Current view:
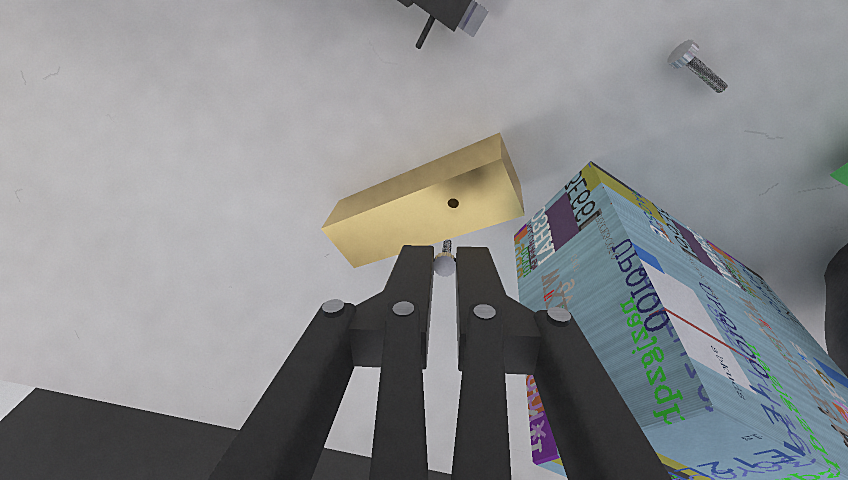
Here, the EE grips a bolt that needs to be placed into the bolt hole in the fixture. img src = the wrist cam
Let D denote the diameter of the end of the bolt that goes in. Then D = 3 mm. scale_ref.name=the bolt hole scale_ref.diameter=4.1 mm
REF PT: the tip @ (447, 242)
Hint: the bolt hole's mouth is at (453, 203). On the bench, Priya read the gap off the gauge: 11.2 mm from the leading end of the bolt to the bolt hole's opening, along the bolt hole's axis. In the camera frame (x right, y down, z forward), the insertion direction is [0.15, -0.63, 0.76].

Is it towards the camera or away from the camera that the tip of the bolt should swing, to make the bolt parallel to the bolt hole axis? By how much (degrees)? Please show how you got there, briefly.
If it were straight, the bolt would be seen about 40° from end-on
It's seen about 22° from end-on
Its rear end leans 40 - 22 = 18° towards the camera, so its tip points away from the camera
=> Towards, 18°
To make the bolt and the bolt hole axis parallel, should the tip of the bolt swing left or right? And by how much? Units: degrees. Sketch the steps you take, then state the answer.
Tip at (447, 242)
10 mm back along its center line: (446, 254)
If it were straight, that would be at (444, 262)
The difference has a component of 0.2 px right
At about 3.07 px/mm, that's 0.2 / 3.07 = 0.1 mm
Its rear end leans asin(0.1 / 10) = 1° that way, so its tip points left
=> Right, 1°
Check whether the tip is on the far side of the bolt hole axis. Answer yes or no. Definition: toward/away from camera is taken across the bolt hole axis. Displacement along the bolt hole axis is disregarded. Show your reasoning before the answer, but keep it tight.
Tip at (447, 242), bolt hole at (453, 203)
Gap along the axis ≈ 11.2 mm
Pushed straight in, it lands at (450, 223)
Its miss has a component of 20.7 px away from the camera
Scale that way ≈ 2.23 px/mm
Offset = 20.7 / 2.23 = 9.3 mm
=> Yes
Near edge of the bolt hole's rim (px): (454, 198)
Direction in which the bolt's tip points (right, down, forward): [0.11, -0.36, 0.93]
